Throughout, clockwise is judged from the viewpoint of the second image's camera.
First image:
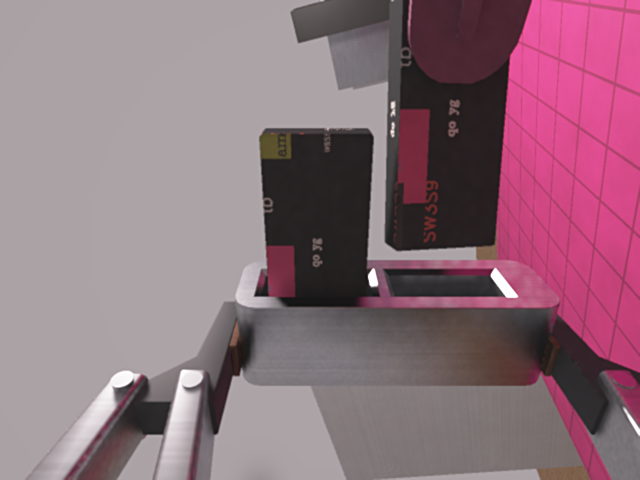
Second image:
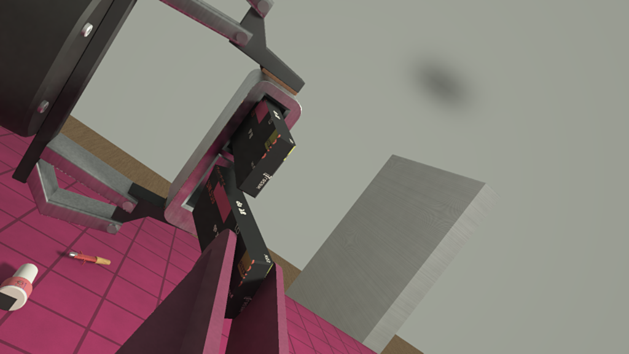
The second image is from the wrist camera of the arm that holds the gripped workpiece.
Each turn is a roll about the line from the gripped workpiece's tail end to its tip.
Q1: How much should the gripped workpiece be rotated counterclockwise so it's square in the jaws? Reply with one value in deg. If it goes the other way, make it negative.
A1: -15.5
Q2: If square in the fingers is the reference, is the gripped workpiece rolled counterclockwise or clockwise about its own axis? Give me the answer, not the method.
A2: counterclockwise
